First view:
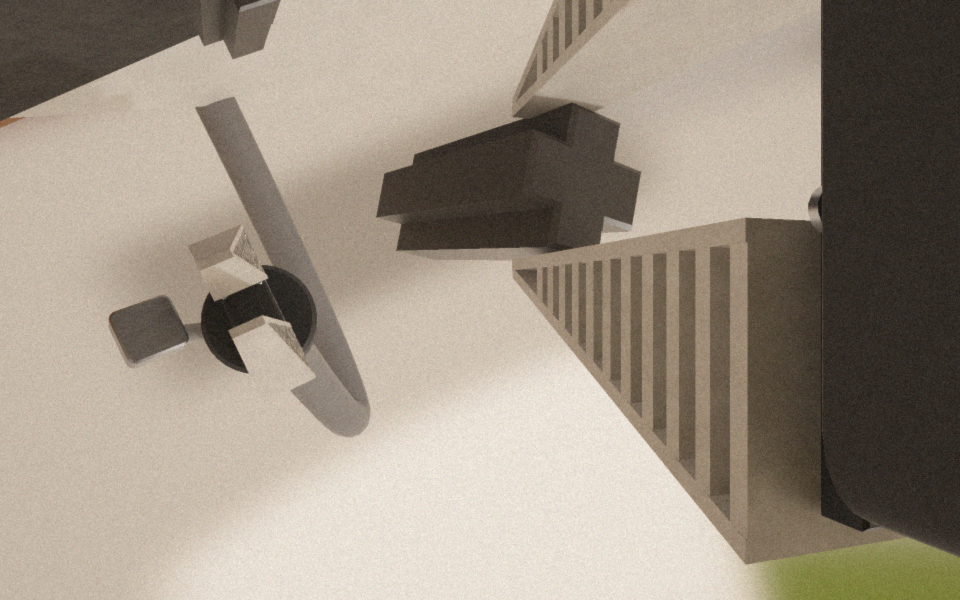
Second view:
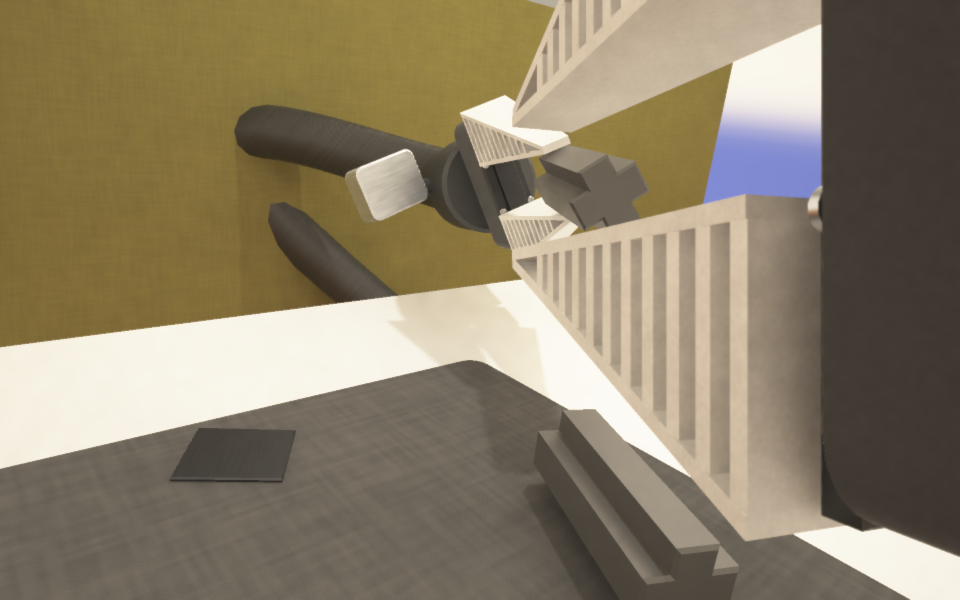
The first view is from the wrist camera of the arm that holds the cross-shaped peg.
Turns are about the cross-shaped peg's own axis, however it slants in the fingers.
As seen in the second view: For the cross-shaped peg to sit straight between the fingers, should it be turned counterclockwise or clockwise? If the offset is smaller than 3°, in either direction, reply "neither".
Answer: clockwise

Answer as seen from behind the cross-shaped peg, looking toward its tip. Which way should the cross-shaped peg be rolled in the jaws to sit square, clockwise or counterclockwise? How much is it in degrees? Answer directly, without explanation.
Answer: counterclockwise, 10.3°

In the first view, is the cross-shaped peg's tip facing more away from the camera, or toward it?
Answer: away
